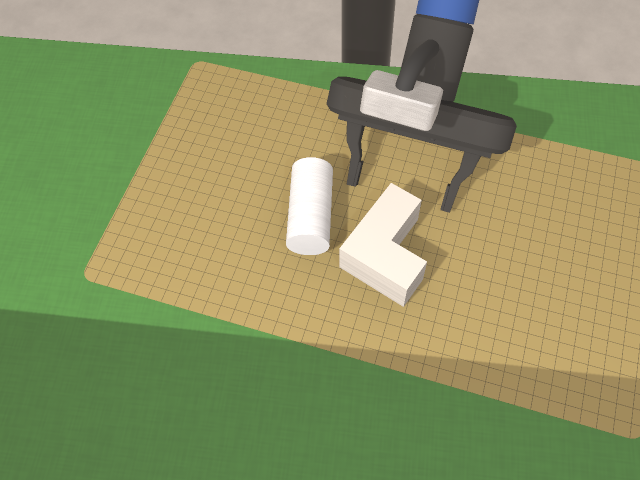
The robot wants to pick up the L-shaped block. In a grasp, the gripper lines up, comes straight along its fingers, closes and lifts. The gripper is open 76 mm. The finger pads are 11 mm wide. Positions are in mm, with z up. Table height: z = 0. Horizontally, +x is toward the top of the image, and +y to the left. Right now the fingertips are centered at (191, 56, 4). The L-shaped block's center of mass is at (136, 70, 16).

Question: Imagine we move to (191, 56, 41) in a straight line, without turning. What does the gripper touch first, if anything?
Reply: Nothing
